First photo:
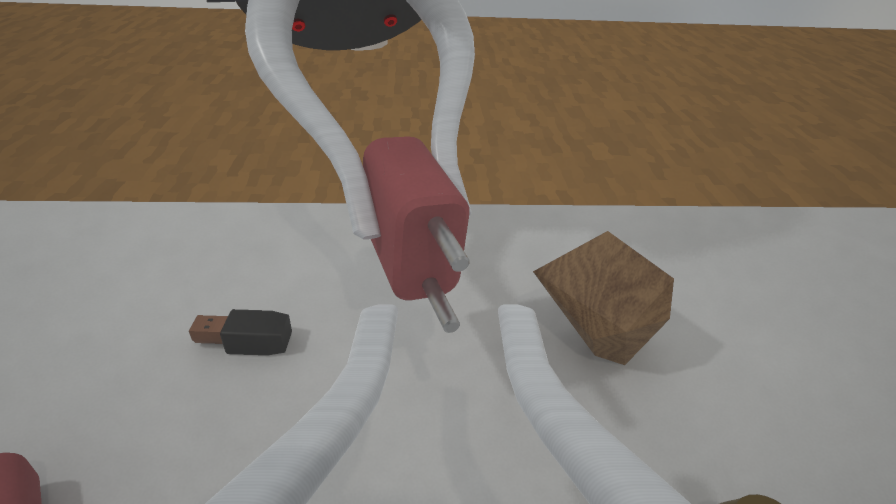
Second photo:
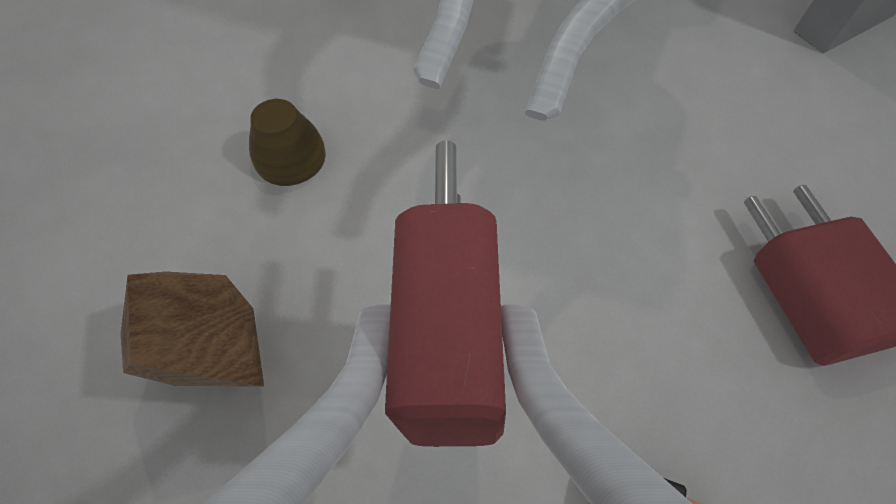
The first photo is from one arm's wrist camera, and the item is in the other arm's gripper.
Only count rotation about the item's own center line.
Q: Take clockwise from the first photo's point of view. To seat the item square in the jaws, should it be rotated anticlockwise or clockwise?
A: anticlockwise

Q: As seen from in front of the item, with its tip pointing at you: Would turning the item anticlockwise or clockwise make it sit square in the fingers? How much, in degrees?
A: 4° anticlockwise

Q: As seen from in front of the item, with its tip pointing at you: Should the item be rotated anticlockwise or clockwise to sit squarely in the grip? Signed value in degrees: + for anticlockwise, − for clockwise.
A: 4
